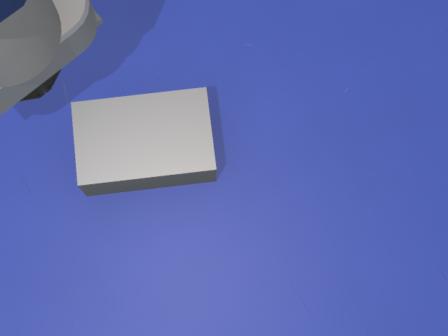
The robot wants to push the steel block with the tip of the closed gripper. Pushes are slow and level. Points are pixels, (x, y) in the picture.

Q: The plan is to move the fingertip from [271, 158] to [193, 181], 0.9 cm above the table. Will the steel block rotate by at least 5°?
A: Yes.

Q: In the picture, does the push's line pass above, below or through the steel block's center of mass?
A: Below it

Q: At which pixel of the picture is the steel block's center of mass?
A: [145, 142]
